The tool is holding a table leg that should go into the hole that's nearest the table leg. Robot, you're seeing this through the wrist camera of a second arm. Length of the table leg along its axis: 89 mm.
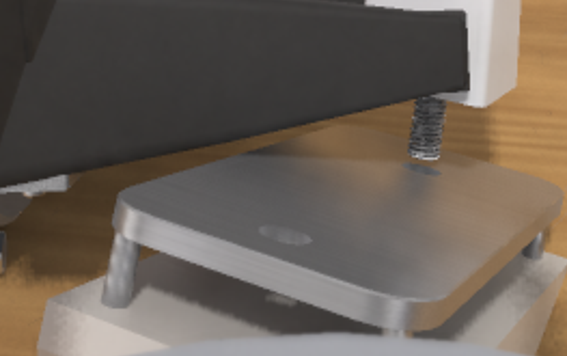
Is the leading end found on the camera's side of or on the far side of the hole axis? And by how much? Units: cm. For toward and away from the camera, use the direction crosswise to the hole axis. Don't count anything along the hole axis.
Hard to tell from this view: somewhere between 0.30 cm to the far side and 1.30 cm to the far side. I'd look again from closer, or from another side.

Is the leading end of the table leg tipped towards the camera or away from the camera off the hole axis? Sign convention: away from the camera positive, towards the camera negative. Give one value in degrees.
4

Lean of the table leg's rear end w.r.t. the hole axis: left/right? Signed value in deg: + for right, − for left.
-4

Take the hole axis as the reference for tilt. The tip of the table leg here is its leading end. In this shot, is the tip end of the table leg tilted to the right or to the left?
It's tilted to the right.

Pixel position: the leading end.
[423, 155]

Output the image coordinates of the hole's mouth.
[421, 169]

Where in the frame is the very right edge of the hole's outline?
[441, 173]

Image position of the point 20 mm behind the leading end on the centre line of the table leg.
[435, 72]

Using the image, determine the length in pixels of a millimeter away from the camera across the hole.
0.9

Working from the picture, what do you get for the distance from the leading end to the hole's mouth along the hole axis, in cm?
0.22

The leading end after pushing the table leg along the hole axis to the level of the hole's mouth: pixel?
[421, 164]

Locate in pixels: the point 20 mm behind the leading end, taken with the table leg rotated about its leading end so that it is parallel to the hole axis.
[440, 72]
